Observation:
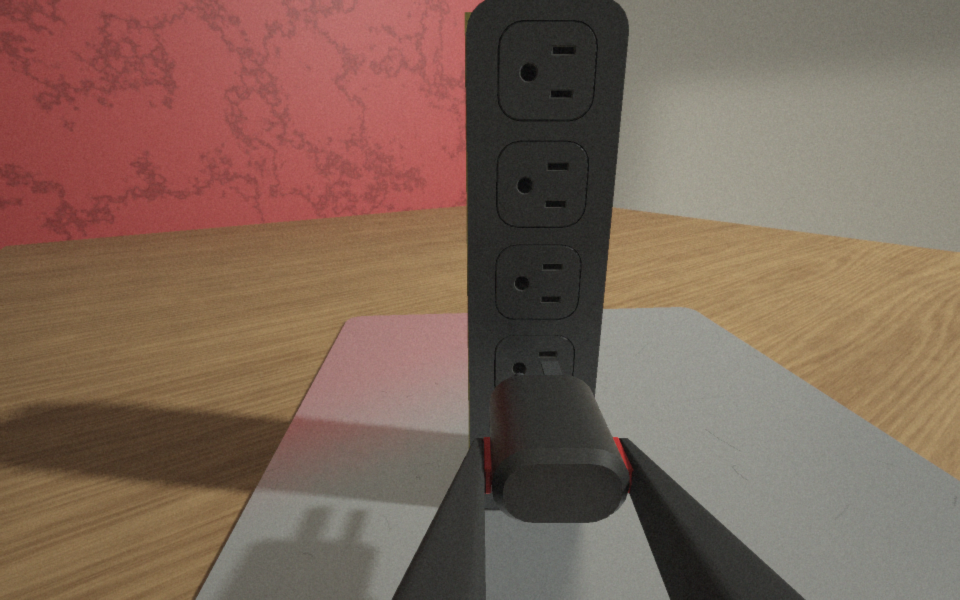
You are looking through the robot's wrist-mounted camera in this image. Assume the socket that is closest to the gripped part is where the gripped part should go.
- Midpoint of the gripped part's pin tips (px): [534, 377]

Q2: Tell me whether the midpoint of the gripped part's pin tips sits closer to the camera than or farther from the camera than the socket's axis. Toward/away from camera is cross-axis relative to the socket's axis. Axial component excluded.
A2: Closer

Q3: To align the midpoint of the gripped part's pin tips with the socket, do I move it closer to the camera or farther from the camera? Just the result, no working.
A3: Farther
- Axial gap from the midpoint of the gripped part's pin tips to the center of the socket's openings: 9 mm
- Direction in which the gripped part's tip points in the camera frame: [0.00, -0.32, 0.95]
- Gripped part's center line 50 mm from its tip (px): [555, 466]
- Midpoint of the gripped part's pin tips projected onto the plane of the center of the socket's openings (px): [532, 366]

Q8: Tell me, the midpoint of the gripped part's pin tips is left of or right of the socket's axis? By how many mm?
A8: 0 mm
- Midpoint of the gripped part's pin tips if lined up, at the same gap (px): [536, 380]
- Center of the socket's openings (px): [534, 368]
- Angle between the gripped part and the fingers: 0 deg

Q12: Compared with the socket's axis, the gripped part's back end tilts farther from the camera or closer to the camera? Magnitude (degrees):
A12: 0 deg
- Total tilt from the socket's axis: 0 deg
